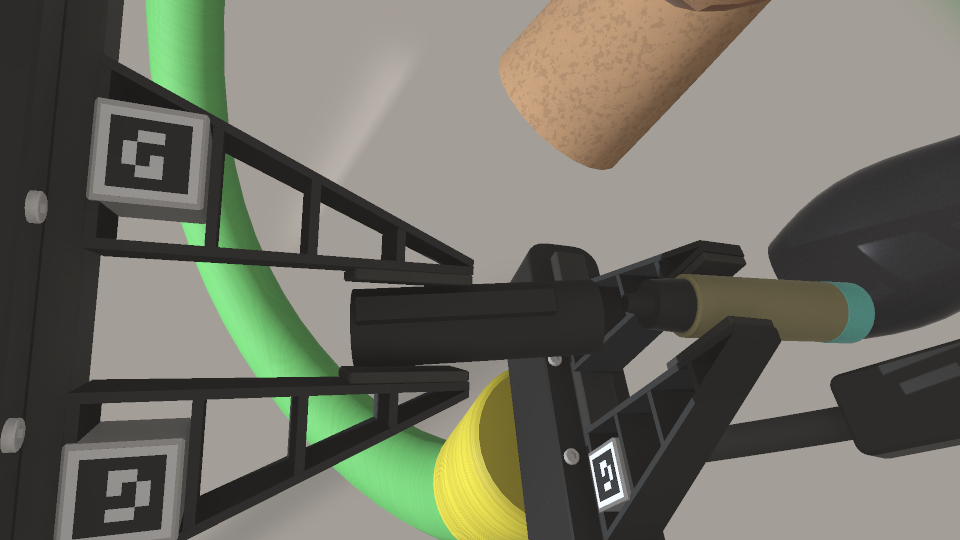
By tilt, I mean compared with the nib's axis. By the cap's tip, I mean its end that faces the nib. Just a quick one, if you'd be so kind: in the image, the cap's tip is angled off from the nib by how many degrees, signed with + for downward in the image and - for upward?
-5°

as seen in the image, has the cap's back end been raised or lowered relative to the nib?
it's been lowered.

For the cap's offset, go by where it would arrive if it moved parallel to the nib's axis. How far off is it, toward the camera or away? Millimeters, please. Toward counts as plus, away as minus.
-2 mm

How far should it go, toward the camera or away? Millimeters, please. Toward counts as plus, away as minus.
+2 mm

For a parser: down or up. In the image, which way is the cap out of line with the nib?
down

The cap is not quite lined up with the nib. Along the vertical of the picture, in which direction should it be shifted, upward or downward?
Upward

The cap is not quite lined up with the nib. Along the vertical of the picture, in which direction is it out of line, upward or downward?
Downward

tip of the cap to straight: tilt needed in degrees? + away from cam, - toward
+5°

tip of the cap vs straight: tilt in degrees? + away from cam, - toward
-5°

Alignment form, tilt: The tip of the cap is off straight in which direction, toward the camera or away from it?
The tip is off straight by 5° toward the camera.
